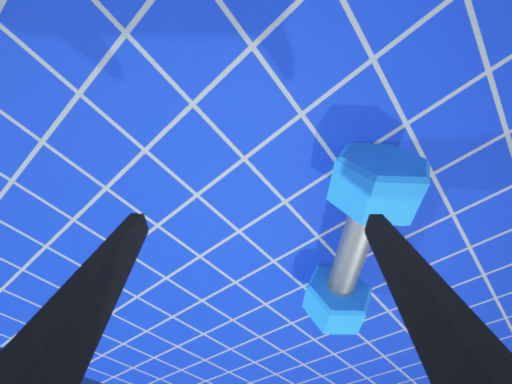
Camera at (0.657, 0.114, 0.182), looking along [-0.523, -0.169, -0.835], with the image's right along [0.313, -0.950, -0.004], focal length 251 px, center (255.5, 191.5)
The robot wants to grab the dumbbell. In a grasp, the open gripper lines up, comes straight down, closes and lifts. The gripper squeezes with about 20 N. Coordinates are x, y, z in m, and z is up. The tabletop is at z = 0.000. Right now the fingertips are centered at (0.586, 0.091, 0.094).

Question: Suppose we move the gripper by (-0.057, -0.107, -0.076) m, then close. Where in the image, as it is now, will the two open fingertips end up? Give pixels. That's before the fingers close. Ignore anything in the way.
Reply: (293, 241) and (405, 242)

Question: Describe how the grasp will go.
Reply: It's held firmly, and lifts cleanly.

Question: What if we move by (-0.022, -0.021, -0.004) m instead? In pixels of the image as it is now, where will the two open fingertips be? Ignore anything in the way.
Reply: (185, 255) and (374, 256)

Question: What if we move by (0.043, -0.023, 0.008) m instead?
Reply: (213, 162) and (496, 163)

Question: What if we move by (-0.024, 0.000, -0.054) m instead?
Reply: (172, 195) and (318, 196)

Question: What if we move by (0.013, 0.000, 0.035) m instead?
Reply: (109, 262) and (430, 263)

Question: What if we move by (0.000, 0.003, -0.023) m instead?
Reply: (156, 191) and (345, 192)

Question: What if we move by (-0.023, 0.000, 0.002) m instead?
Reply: (141, 258) and (342, 258)

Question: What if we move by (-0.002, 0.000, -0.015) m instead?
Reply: (156, 205) and (353, 206)

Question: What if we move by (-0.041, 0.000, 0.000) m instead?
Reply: (140, 276) and (325, 276)
